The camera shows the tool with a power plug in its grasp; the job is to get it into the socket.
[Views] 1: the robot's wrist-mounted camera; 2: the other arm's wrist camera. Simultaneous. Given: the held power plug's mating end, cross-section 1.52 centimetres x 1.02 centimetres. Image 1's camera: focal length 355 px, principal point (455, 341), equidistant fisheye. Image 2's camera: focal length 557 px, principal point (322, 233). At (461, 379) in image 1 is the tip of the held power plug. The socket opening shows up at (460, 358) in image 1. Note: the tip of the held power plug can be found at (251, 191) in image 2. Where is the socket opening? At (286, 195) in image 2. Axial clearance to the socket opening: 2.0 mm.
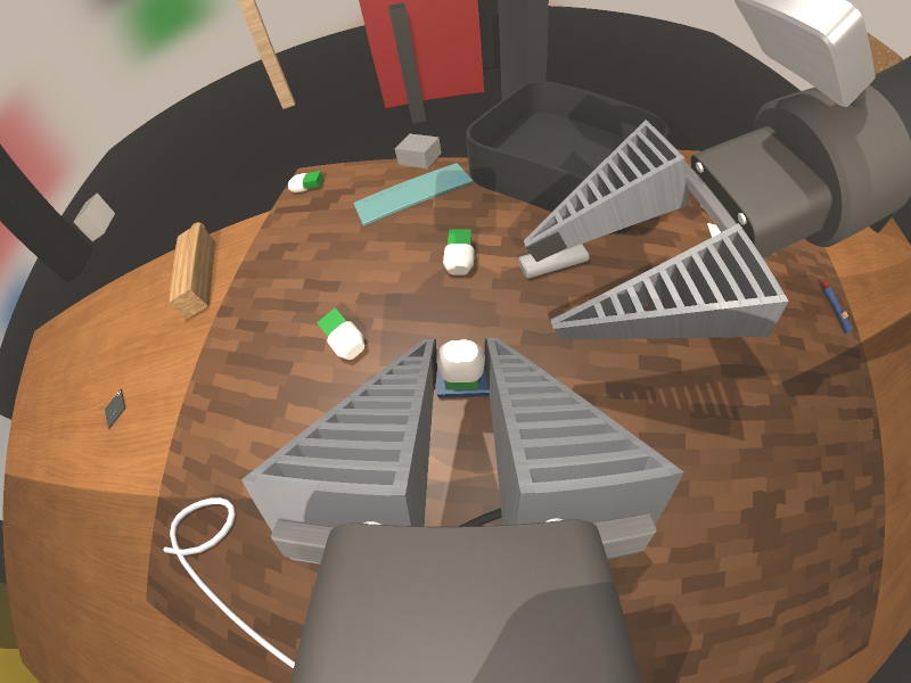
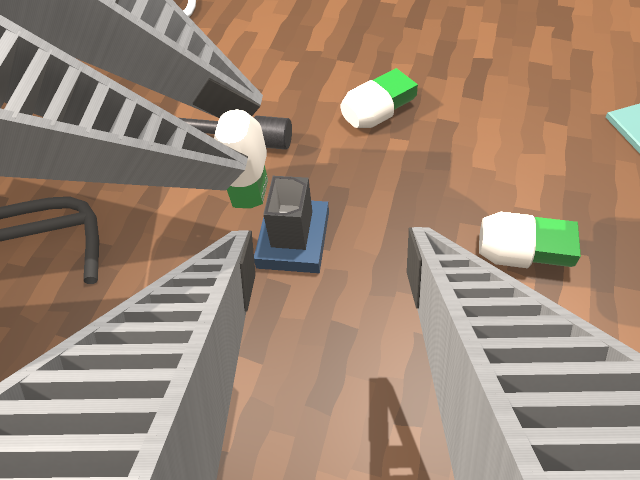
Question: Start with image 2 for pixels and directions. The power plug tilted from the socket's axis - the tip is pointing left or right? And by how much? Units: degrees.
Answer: 1.2° right

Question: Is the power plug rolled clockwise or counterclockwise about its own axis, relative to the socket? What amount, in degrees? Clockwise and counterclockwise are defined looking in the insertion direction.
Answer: 0.0°

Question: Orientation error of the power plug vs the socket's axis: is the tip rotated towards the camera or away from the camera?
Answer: away

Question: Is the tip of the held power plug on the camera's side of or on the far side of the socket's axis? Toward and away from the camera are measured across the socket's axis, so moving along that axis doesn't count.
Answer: far side

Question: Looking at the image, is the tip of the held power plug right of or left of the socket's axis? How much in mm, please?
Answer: 12 mm left

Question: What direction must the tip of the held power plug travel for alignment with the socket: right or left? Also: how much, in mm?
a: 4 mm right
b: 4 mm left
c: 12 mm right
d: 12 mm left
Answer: c
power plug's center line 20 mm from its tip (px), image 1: (460, 363)
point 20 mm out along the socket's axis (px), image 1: (456, 340)
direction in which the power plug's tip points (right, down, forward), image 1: [0.03, 0.45, 0.89]
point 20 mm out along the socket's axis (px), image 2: (279, 155)
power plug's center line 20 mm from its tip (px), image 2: (240, 154)
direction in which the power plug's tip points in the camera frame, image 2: [0.07, 0.54, 0.84]
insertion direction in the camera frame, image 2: [0.06, 0.59, 0.80]
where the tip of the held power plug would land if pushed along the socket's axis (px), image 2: (252, 194)
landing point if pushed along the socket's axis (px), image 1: (461, 381)

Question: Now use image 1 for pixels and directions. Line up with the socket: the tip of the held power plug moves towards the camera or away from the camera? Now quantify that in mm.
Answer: 12 mm away
